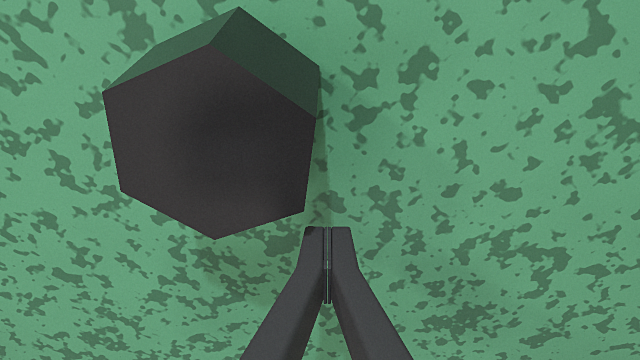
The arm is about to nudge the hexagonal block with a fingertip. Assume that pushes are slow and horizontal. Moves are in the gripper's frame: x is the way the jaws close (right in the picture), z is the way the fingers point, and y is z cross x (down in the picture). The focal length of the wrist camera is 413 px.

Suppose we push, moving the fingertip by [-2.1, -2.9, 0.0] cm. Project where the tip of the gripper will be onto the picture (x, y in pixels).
[263, 177]

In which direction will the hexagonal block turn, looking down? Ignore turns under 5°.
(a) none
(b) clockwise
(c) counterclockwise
a

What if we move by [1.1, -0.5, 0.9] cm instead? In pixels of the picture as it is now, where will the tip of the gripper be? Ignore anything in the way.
[357, 216]

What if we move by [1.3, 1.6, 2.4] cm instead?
[357, 233]

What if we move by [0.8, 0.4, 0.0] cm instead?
[350, 253]

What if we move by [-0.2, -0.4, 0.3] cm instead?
[321, 229]

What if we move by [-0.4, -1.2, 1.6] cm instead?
[317, 189]

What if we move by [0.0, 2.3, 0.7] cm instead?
[327, 272]

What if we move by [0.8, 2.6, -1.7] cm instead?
[348, 330]
